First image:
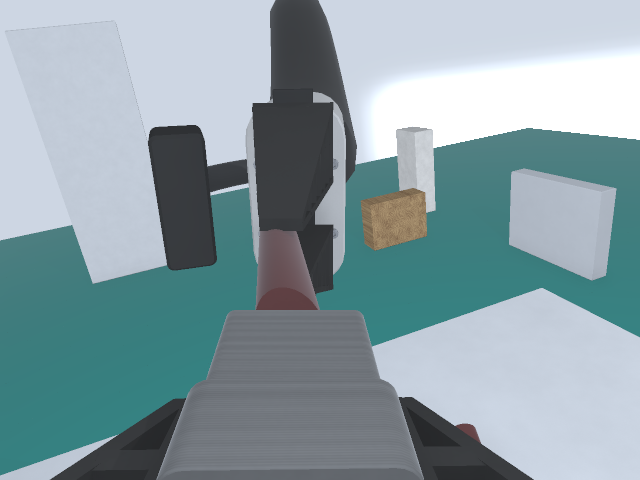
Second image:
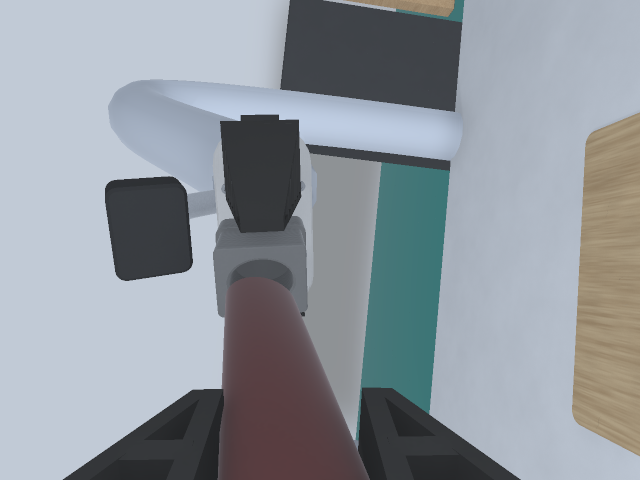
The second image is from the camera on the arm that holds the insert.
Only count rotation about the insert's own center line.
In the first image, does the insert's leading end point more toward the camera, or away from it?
toward
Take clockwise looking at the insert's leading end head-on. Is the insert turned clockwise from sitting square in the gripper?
no
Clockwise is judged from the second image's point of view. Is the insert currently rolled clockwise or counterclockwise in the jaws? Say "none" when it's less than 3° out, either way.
clockwise
